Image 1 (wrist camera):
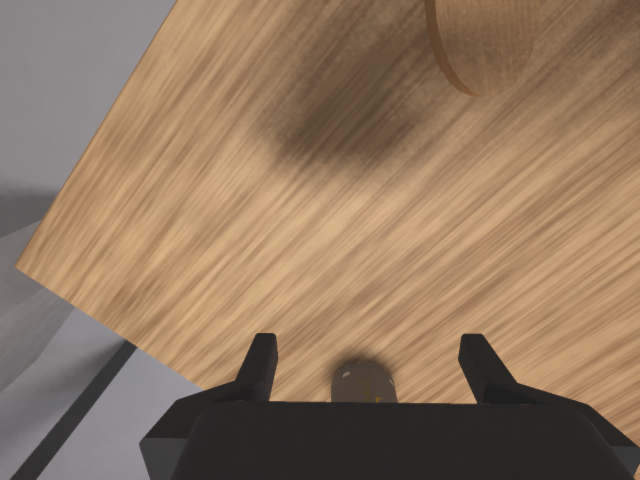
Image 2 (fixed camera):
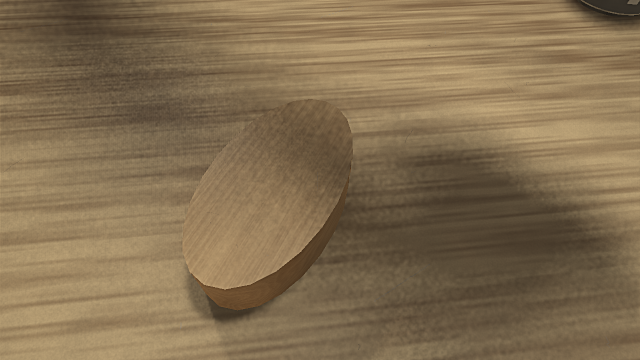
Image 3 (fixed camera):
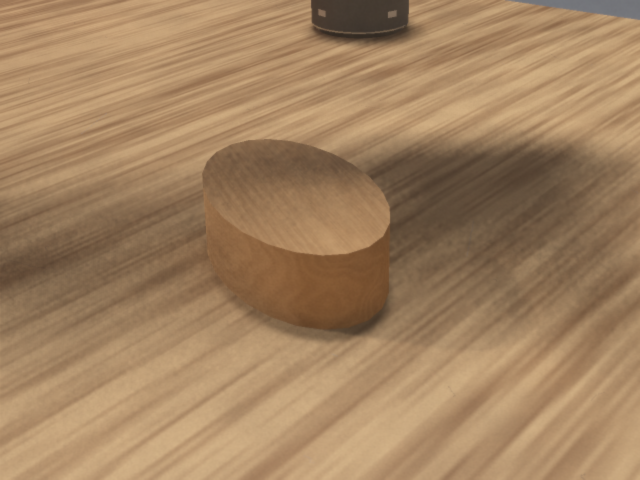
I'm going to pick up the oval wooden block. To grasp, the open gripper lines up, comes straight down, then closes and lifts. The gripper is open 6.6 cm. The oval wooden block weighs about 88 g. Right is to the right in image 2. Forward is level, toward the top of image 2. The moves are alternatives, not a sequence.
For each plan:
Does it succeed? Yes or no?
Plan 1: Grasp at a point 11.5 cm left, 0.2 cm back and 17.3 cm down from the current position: No
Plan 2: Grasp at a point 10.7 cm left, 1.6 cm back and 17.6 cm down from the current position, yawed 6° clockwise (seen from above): No
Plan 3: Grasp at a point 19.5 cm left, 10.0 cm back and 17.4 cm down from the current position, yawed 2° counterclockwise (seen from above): No
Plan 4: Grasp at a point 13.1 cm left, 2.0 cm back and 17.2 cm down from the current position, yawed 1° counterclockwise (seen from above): Yes
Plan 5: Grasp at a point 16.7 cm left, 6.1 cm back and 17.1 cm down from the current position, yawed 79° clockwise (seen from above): No
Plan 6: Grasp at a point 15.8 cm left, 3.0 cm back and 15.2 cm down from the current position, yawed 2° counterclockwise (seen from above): No
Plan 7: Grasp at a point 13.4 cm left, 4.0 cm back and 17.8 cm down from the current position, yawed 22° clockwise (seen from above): No
